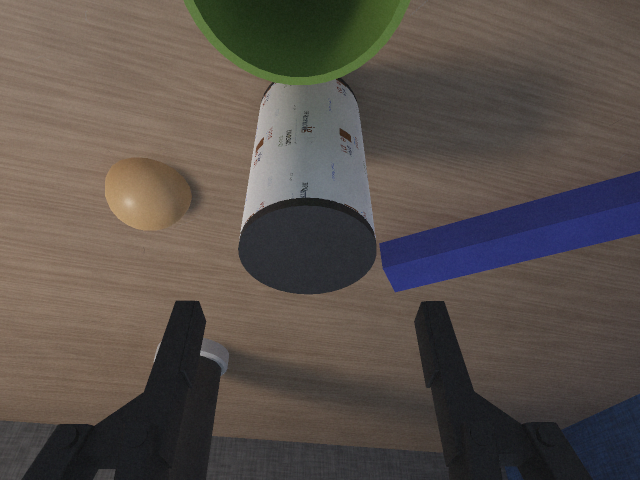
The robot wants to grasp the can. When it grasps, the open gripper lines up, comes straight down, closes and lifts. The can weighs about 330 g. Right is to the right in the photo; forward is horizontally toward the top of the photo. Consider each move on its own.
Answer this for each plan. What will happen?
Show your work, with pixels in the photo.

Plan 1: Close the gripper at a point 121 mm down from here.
Open fingertips: (247, 93) and (376, 95)
Their height above the table: 64 mm
Way in: clear.
Between the pads: nothing. They close 12 mm to the side of it.
Answer: The fingers miss it, and close on air.

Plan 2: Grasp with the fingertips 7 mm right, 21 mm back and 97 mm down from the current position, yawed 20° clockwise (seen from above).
Open fingertips: (264, 141) and (384, 177)
Their height above the table: 87 mm
Way in: clear.
The fingers overlap it by 35 mm from their tips.
They only catch its edge, so the first finger pushes it aside.
Answer: A finger catches its edge, and pushes it aside.
